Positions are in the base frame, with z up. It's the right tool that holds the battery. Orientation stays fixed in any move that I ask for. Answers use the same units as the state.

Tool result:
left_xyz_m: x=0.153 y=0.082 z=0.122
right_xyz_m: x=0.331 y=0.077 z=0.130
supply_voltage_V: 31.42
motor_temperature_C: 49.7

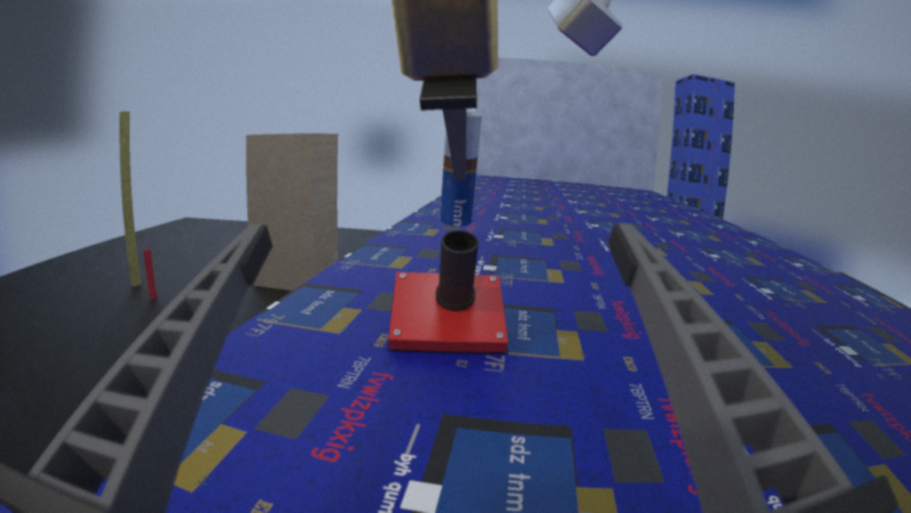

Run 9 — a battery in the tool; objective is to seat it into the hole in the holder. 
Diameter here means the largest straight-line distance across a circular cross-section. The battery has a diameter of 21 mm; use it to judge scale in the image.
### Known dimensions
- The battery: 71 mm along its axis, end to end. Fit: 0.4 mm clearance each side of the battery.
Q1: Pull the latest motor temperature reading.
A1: 49.7 C
